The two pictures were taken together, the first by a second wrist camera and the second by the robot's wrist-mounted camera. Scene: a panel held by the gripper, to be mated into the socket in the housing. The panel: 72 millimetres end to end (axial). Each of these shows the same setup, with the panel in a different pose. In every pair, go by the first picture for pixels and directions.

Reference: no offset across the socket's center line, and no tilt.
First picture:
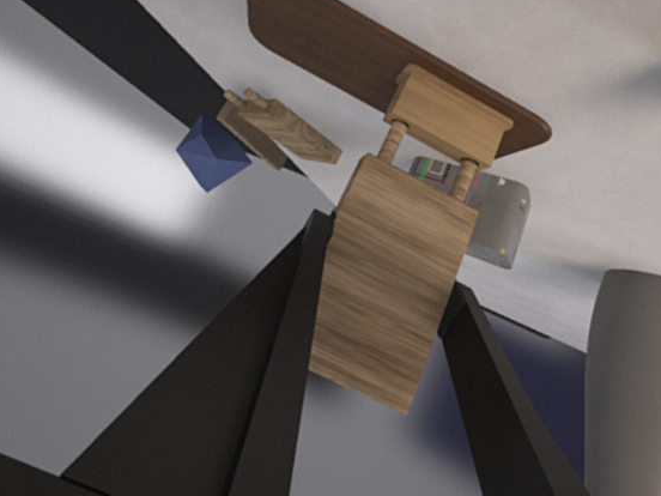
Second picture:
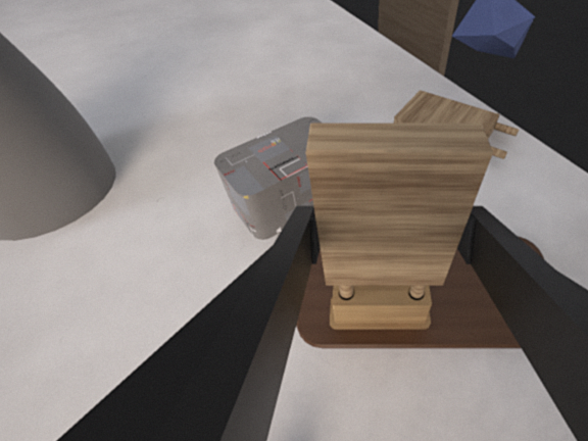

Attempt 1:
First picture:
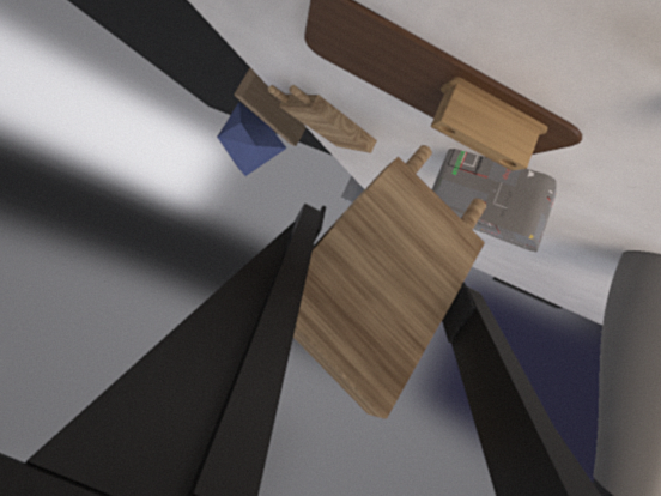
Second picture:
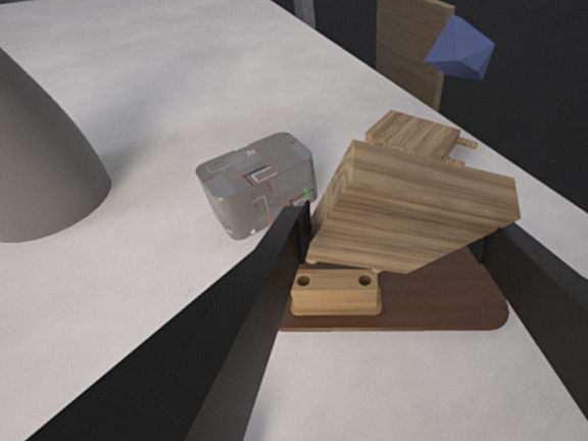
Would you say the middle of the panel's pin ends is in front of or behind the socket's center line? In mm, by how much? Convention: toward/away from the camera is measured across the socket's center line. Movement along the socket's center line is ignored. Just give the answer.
3.6 mm in front
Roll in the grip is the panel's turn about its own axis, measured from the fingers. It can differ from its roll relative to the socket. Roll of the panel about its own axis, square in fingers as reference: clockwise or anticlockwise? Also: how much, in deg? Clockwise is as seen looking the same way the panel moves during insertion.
3° clockwise
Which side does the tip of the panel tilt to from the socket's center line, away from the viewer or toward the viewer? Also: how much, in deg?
27° away
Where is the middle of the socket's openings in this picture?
[477, 146]

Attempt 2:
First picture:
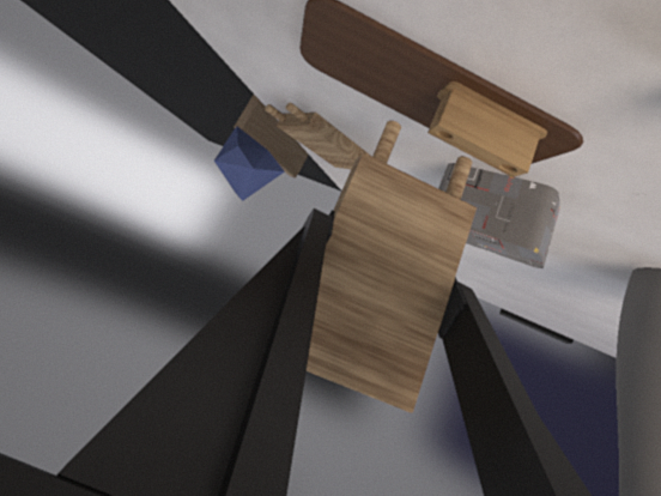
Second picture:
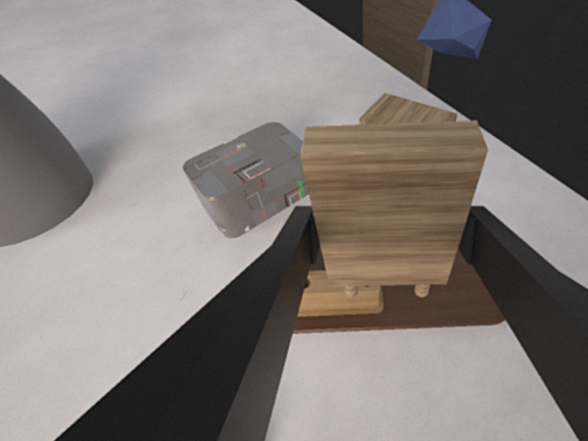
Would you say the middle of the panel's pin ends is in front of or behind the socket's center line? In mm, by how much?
15.8 mm in front
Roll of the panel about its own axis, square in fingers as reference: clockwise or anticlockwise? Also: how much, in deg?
0°
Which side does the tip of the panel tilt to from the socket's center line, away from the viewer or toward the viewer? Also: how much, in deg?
1° toward
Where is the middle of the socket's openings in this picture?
[476, 152]

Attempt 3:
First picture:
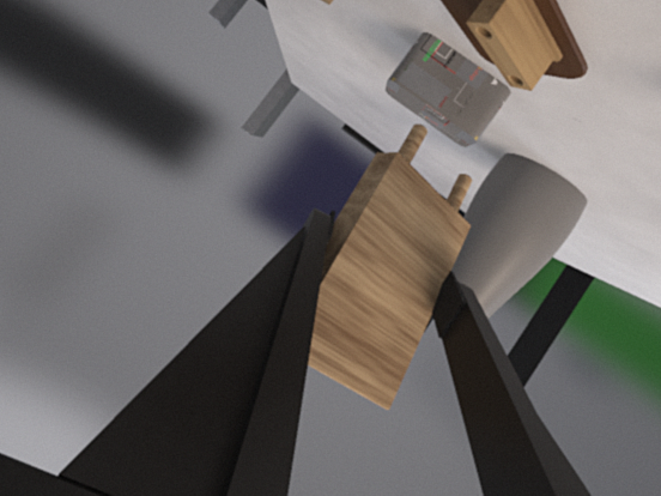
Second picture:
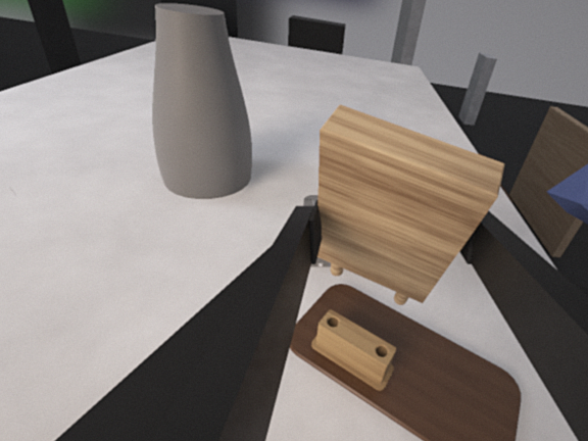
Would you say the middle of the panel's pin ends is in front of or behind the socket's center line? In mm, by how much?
5.4 mm in front
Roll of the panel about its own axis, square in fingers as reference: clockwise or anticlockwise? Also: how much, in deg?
23° clockwise
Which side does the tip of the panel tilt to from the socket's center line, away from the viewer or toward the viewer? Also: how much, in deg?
18° away
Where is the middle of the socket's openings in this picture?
[500, 58]
